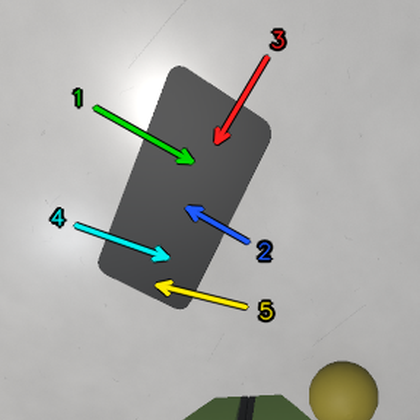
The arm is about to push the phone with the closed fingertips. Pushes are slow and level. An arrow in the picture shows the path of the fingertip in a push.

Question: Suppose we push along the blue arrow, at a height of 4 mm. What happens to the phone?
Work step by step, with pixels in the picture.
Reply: The push goes from (247, 241) to (188, 208).
In the picture, it goes mostly left.
The center of mass is at (181, 202).
The push's line passes through the center of mass.
Pushing left, through the center of mass, slides it with almost no turn.
Answer: It slides along with almost no turn.
